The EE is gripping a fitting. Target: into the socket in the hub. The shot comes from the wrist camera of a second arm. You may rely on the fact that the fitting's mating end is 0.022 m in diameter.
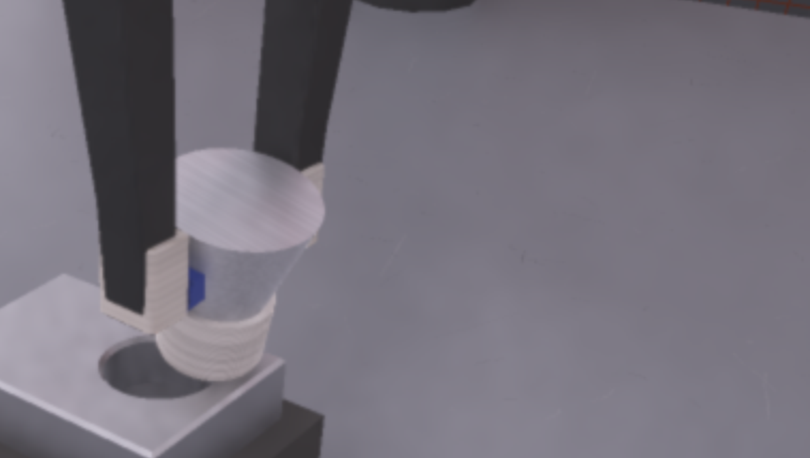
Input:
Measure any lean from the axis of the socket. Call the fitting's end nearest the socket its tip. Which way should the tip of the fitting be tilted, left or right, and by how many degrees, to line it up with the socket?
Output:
Right, 7.2 degrees

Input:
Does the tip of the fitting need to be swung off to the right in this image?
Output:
Yes.

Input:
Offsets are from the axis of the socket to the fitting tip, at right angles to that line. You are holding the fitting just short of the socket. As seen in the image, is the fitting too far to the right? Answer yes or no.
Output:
Yes

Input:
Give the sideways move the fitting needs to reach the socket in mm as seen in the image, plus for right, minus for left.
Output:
-10 mm

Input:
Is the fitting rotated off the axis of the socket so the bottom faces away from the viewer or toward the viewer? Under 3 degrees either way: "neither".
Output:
away

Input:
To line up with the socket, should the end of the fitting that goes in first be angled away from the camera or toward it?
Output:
toward

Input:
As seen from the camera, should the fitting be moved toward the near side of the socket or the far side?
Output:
near

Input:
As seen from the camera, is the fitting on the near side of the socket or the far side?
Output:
far
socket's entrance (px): (159, 365)
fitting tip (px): (208, 345)
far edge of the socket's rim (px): (160, 336)
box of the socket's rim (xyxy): [102, 336, 216, 396]
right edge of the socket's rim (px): (216, 366)
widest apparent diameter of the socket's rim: 113 px
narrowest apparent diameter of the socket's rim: 60 px
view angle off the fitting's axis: 49.2 degrees
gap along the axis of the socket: 0.003 m
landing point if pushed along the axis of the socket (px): (208, 357)
